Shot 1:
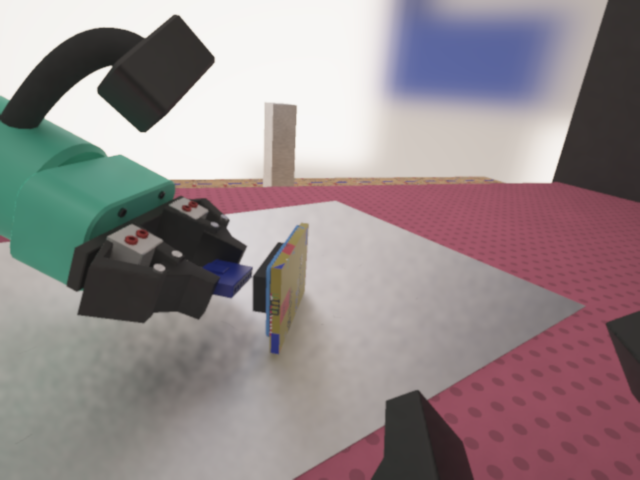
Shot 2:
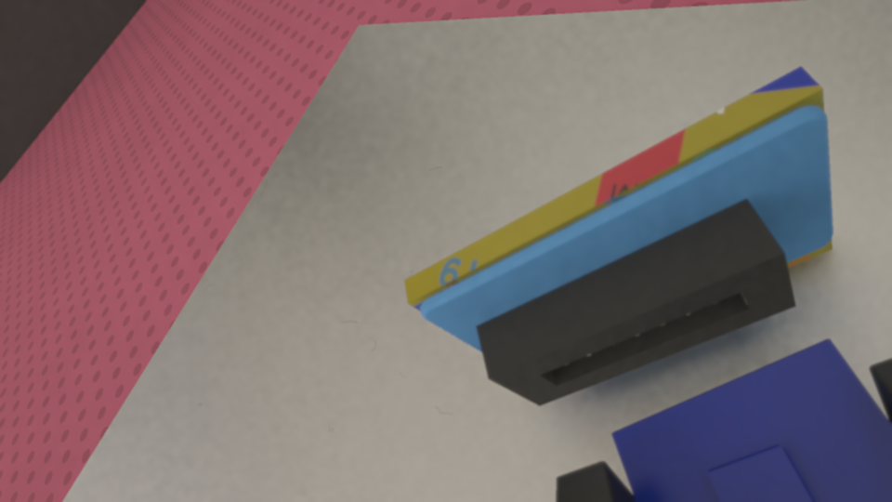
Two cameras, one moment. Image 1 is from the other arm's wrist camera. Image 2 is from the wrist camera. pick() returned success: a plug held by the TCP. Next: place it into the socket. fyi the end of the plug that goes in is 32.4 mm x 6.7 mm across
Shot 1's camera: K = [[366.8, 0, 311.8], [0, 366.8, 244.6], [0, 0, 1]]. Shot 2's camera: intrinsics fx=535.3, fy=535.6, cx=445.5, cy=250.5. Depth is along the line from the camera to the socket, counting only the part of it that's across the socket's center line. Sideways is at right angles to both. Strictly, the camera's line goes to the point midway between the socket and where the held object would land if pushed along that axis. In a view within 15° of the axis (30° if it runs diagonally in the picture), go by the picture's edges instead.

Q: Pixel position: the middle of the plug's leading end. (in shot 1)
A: [243, 281]
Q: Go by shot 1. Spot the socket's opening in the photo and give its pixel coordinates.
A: [266, 273]
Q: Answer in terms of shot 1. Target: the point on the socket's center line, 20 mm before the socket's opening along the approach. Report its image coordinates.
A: [231, 268]
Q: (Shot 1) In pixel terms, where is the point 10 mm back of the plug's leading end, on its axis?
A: [225, 277]
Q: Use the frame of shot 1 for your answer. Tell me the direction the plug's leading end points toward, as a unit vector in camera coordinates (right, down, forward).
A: [0.98, 0.18, -0.10]
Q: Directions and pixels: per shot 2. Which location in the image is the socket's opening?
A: [640, 343]
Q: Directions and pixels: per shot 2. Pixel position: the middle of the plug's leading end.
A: [717, 394]
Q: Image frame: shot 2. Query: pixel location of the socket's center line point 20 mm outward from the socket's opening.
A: [697, 474]
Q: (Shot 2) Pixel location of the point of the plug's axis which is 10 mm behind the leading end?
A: [753, 463]
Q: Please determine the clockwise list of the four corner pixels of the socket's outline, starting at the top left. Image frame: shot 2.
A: [539, 375], [742, 291], [749, 308], [556, 385]
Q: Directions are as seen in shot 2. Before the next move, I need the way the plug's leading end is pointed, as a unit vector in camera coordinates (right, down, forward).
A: [-0.15, -0.75, 0.65]
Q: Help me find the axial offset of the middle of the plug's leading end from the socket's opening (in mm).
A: 10 mm
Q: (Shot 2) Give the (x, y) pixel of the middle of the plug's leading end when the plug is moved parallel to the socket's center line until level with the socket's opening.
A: [686, 332]
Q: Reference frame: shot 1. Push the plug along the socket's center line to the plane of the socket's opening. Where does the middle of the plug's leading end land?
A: [262, 284]
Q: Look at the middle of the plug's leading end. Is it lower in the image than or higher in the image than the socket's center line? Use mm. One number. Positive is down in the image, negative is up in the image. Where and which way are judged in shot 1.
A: +6
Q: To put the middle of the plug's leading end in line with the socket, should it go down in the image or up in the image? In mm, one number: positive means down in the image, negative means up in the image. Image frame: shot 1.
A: -6
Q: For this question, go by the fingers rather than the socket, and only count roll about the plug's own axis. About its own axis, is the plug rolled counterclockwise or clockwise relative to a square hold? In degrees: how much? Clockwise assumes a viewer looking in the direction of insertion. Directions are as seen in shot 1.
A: Counterclockwise, 8°
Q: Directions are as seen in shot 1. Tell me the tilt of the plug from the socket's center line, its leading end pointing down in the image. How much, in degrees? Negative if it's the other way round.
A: +3
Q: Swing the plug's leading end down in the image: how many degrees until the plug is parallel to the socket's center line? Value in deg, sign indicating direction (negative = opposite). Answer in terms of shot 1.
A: -3
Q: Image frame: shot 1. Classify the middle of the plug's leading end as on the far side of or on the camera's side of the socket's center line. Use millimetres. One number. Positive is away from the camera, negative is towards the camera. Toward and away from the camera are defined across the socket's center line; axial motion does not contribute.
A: -5
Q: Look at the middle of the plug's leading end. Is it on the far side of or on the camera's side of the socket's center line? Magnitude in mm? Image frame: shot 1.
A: Camera's side, 5 mm
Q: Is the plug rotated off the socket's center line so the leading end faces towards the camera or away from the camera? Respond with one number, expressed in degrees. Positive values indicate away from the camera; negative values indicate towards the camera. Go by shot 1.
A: +3
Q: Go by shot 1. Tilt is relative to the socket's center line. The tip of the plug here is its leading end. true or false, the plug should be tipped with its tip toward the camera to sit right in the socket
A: true
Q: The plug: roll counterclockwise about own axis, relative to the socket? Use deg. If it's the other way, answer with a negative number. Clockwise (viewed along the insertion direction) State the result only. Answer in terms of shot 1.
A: +8
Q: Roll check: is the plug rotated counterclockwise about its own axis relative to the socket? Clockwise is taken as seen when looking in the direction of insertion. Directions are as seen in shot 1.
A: Yes
